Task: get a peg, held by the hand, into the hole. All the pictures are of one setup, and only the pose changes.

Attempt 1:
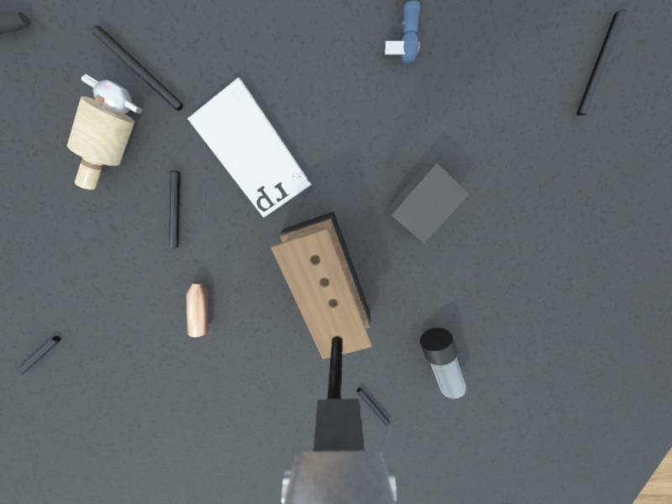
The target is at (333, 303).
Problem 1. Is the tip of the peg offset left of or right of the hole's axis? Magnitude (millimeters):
Right, 3.7 mm

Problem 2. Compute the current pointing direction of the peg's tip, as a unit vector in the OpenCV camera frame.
[0.02, -0.44, 0.90]

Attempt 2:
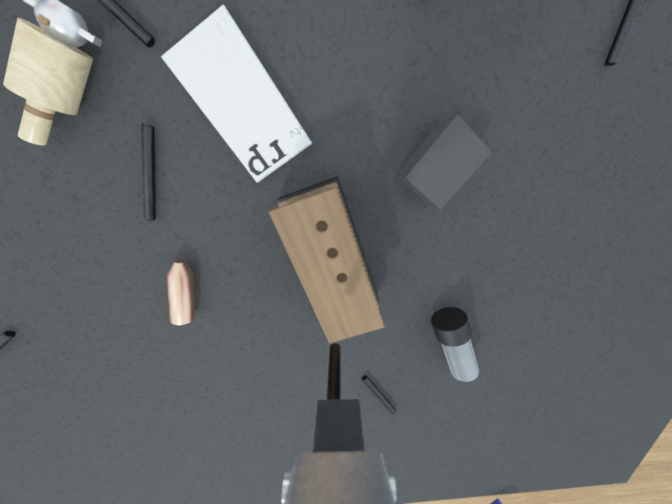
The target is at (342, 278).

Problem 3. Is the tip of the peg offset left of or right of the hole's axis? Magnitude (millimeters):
Left, 3.5 mm

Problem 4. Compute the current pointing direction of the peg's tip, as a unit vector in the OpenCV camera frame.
[0.00, -0.35, 0.94]

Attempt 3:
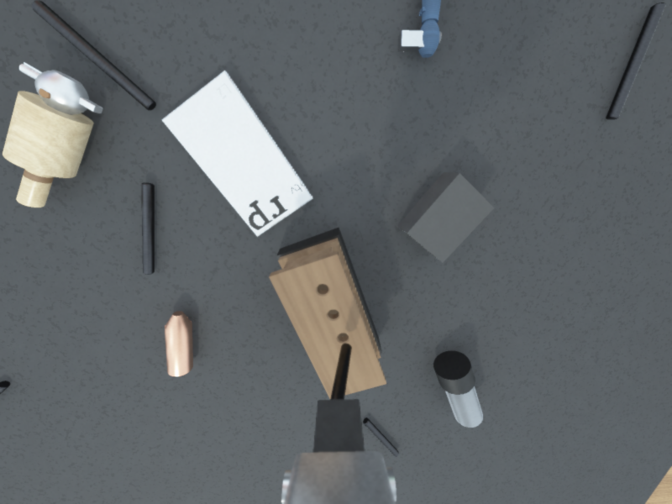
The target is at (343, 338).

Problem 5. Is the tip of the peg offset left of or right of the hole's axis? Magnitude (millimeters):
Right, 1.3 mm

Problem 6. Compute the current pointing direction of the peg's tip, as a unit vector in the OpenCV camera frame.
[0.14, -0.34, 0.93]

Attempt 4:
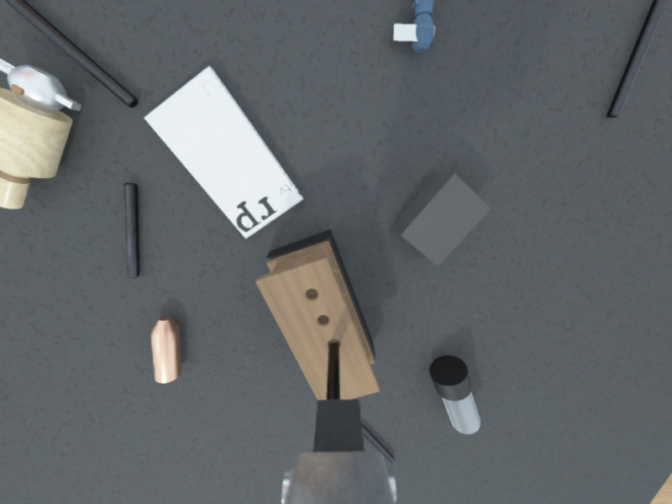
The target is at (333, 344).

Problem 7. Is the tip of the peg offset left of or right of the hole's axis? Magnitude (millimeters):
0.0 mm

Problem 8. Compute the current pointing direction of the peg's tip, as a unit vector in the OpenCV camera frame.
[-0.02, -0.35, 0.94]

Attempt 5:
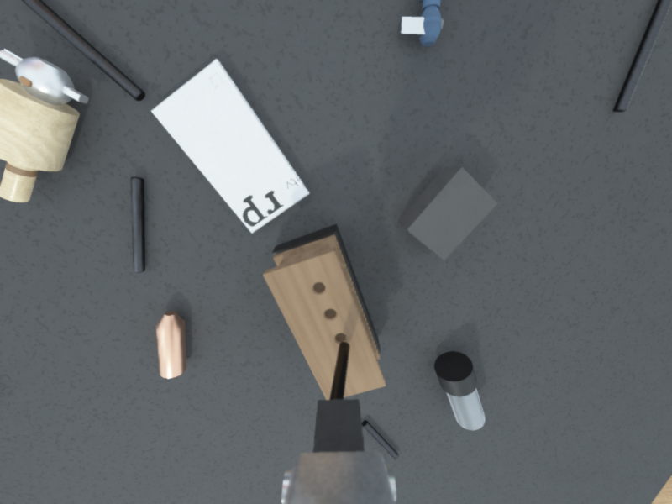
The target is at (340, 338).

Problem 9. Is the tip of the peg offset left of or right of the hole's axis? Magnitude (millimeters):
Right, 1.6 mm

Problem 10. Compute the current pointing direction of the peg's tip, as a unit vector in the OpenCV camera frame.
[0.11, -0.36, 0.92]

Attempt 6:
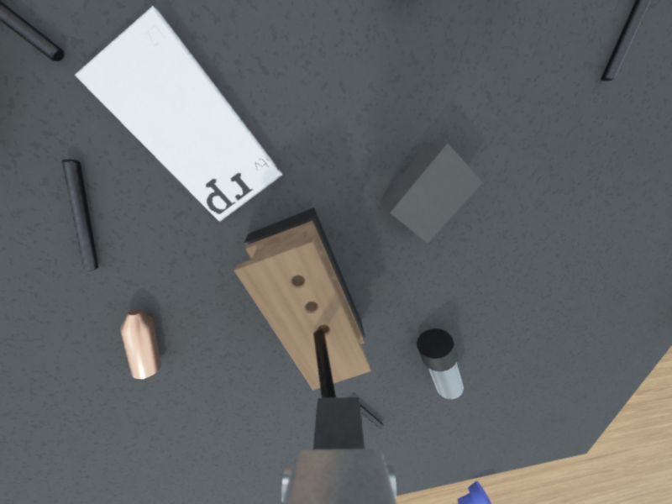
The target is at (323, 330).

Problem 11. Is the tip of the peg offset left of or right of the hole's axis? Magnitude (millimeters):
Left, 2.1 mm

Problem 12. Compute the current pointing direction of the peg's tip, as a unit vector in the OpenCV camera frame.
[-0.20, -0.55, 0.81]

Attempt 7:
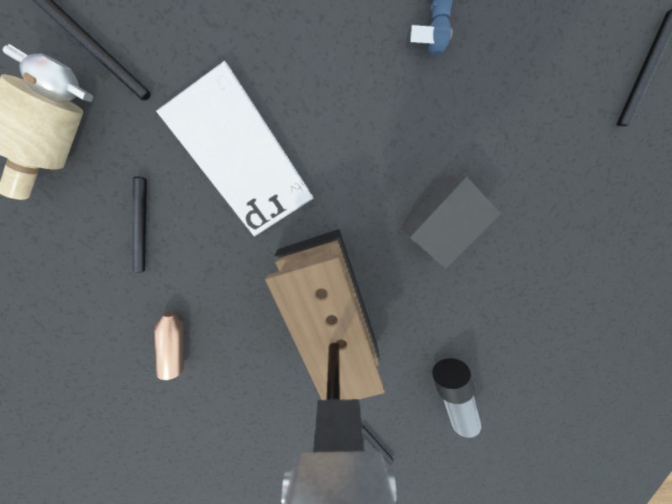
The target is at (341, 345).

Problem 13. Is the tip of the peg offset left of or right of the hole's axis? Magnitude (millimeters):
Left, 3.2 mm

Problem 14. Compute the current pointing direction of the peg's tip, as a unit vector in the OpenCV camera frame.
[-0.02, -0.35, 0.94]

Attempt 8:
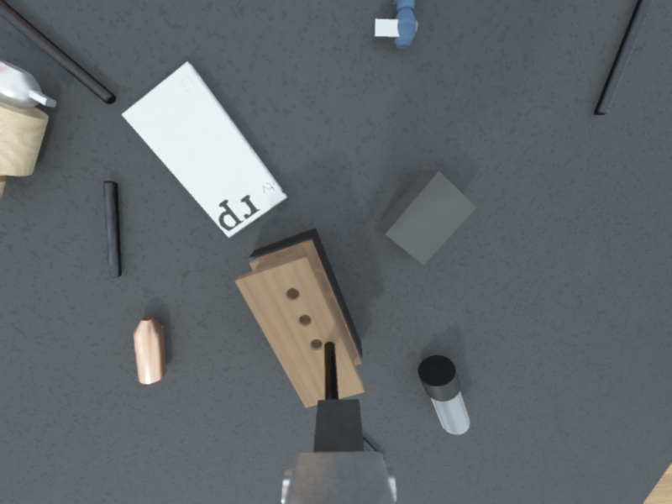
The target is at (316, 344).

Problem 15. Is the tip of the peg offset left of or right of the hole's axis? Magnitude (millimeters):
Right, 5.6 mm

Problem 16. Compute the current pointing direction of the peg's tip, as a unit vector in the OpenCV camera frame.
[-0.07, -0.37, 0.93]
